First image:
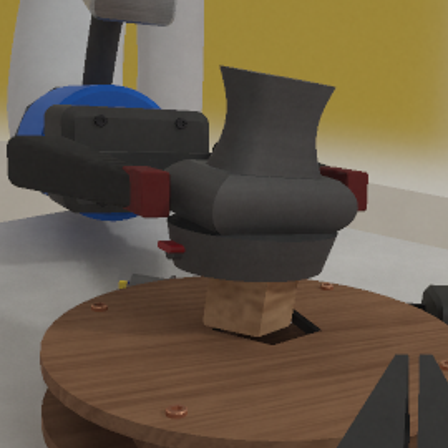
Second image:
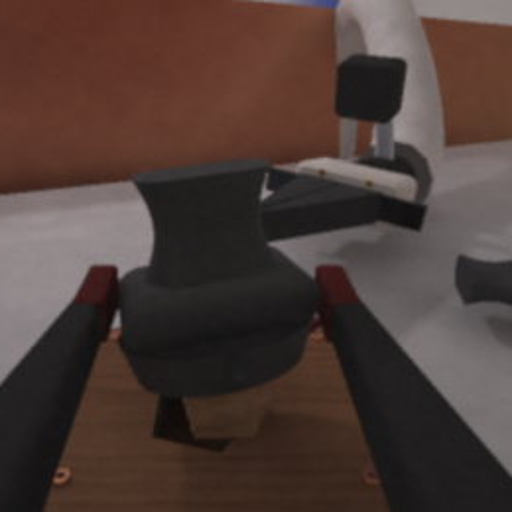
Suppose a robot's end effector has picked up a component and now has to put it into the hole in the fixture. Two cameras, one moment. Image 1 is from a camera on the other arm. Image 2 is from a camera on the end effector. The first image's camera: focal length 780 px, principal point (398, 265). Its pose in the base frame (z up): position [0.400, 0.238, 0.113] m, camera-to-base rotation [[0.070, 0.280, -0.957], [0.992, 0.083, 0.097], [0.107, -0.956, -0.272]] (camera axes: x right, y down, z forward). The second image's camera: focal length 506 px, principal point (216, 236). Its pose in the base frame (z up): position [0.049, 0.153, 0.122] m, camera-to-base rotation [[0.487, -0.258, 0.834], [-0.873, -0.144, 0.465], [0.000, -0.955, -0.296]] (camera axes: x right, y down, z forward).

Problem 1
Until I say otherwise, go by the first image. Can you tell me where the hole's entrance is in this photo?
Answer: (266, 323)
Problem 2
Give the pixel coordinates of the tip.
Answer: (242, 321)
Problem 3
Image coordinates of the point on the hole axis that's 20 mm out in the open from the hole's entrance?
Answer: (270, 263)
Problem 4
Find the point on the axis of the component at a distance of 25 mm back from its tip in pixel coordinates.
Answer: (254, 244)
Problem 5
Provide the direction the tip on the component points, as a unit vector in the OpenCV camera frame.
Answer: [-0.19, 0.96, 0.22]
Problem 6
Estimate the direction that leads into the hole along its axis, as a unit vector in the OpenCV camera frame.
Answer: [-0.11, 0.96, 0.27]
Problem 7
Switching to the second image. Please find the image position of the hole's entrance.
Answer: (202, 414)
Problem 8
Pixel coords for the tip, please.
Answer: (227, 412)
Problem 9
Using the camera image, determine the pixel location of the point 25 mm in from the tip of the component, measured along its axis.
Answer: (219, 340)
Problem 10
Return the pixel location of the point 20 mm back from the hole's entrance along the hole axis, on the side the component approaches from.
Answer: (202, 357)
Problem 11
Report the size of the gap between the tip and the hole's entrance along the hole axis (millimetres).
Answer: 1.4
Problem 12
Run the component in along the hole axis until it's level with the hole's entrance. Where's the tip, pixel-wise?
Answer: (227, 416)
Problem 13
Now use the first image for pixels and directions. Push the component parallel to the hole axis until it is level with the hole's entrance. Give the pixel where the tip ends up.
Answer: (242, 325)
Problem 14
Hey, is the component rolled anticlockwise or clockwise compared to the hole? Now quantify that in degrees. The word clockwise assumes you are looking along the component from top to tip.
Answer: 14° anticlockwise
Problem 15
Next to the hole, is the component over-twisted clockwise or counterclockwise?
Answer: counterclockwise
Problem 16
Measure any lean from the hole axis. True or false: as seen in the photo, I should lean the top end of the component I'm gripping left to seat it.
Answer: True
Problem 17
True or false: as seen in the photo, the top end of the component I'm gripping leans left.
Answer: False
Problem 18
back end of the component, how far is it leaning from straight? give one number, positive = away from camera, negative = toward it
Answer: +2°
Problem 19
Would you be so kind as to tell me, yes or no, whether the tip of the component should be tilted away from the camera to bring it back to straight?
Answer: Yes
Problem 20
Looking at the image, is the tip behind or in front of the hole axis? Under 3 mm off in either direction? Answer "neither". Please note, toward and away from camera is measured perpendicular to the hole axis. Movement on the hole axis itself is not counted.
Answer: neither
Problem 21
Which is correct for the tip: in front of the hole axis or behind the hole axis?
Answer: in front
